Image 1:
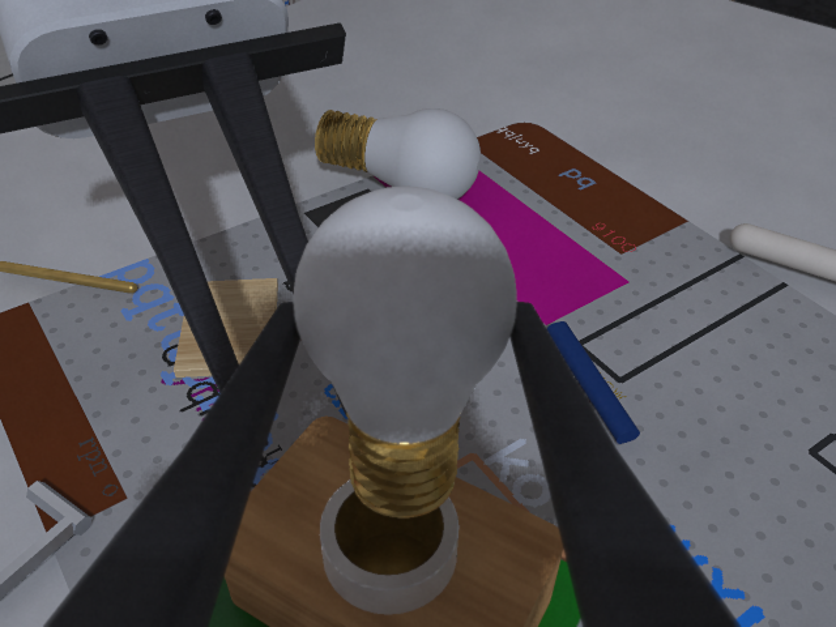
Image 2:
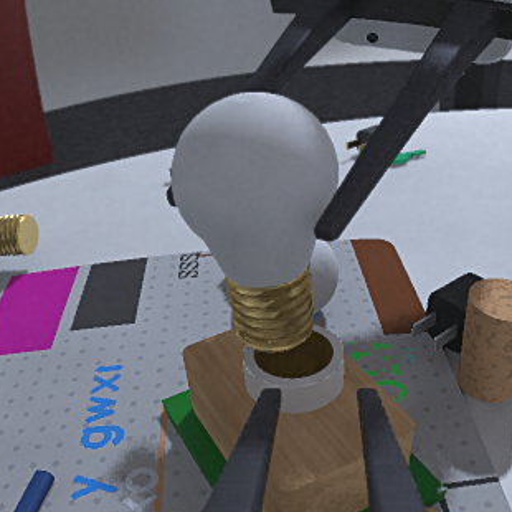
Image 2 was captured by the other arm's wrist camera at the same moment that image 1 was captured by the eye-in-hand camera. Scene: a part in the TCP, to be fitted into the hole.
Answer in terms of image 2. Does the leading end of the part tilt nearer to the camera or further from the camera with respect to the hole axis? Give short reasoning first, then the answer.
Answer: Leading end at (275, 327)
50 mm back along its center line: (256, 188)
If it were straight, that would be at (266, 182)
The difference has a component of 5.1 px nearer to the camera
At about 1.42 px/mm, that's 5.1 / 1.42 = 3.6 mm
Its upper end leans asin(3.6 / 50) = 4° that way, so its leading end points further from the camera
Answer: further
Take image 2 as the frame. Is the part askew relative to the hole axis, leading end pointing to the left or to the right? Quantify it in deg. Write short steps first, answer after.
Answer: Leading end at (275, 327)
50 mm back along its center line: (256, 188)
If it were straight, that would be at (266, 182)
The difference has a component of 10.3 px to the left
At about 3.69 px/mm, that's 10.3 / 3.69 = 2.8 mm
Its upper end leans asin(2.8 / 50) = 3° that way, so its leading end points to the right
Answer: 3 degrees right
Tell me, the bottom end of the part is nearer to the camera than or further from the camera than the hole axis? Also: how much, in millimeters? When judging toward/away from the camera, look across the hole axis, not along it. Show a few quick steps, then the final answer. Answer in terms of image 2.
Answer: Image 2: leading end at (275, 327), hole at (293, 351)
Image 1: leading end at (403, 477), hole at (389, 524)
Let g be the gap along the axis, d the offset away from image 2's camera, and s the offset to the right in image 2
s ≈ -5.6 mm
In image 2 it looks 8.2 mm out along the axis: 0.78 g + 0.63 d + 0.01 s = 8.2
In image 1 it looks 10.9 mm out along the axis: 0.53 g - 0.74 d - 0.41 s = 10.9
Solving: g = 12.7 mm, d = -2.6 mm
Answer: 2.6 mm nearer
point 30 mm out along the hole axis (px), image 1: (387, 450)
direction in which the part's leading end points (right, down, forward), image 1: [-0.02, 0.79, 0.61]
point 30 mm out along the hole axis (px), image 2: (290, 276)
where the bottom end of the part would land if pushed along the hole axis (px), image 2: (277, 357)
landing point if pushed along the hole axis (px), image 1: (403, 507)
